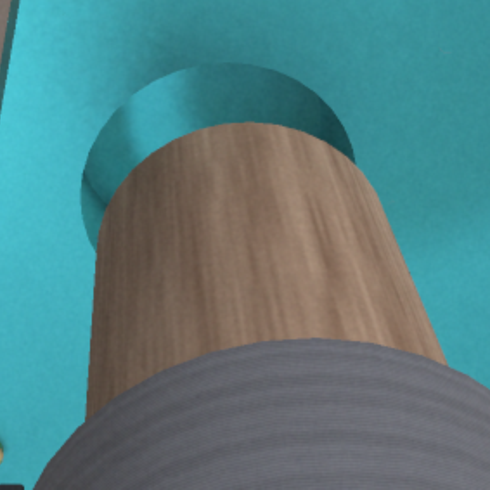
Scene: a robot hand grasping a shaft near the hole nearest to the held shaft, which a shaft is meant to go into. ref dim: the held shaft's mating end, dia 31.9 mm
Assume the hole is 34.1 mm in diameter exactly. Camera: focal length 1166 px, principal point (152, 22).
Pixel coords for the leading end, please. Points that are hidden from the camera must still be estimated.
(241, 247)
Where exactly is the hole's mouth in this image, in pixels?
(220, 193)
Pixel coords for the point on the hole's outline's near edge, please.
(180, 70)
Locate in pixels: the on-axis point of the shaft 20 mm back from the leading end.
(259, 356)
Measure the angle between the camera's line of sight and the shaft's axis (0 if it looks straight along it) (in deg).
30.3°
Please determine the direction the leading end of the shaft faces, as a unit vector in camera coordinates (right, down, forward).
[-0.01, -0.33, 0.95]
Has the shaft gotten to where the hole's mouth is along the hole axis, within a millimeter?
No
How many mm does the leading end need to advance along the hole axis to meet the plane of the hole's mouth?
14.6 mm
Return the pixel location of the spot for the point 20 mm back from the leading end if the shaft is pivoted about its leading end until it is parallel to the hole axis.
(276, 355)
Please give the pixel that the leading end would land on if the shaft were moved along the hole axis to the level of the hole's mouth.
(221, 187)
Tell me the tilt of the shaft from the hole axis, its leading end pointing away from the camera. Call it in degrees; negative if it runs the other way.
1.4
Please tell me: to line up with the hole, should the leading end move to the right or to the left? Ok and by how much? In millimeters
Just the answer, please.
Left, 0.4 mm
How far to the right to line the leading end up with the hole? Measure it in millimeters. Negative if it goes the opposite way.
-0.4
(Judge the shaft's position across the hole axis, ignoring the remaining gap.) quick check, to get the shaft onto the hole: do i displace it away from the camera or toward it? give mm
away from the camera, 0.7 mm
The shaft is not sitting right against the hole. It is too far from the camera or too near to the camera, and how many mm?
Too near to the camera, by 0.7 mm.
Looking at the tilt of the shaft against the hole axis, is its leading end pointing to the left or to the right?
Right
